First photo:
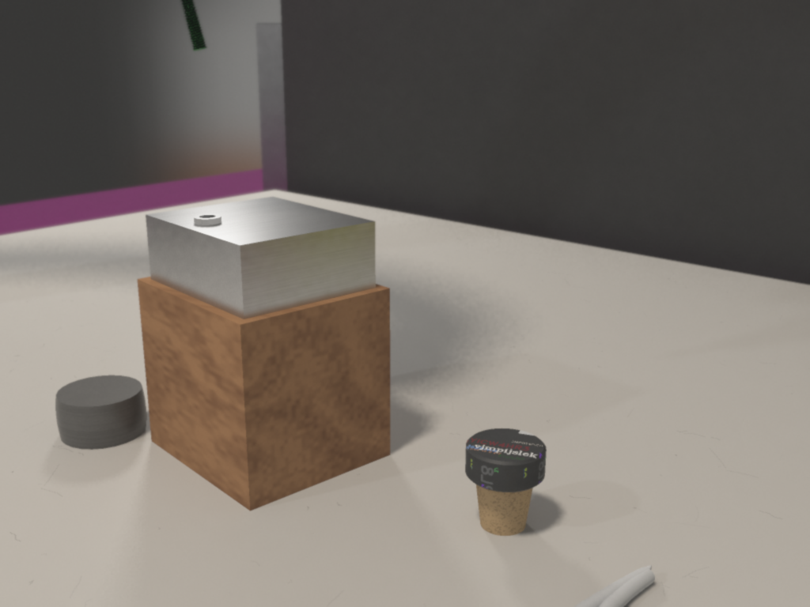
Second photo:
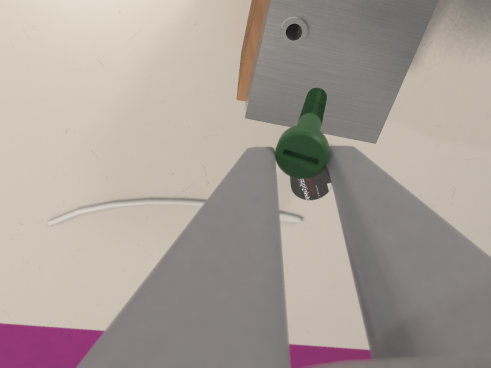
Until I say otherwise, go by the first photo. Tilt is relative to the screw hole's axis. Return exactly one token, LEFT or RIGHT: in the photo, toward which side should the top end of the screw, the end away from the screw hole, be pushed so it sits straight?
RIGHT

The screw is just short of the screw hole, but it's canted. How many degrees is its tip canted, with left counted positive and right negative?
-11.8°

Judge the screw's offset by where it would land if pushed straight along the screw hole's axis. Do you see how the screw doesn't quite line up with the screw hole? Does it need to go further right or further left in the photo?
It needs to go further left.

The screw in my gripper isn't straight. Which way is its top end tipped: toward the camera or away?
Toward the camera.

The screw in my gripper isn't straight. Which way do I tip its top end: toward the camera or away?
Away from the camera.

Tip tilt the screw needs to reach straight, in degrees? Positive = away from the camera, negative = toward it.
-4.3°

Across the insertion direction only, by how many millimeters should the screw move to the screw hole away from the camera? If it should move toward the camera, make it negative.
-1.4 mm

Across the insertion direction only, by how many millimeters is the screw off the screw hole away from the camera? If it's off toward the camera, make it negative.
+1.4 mm
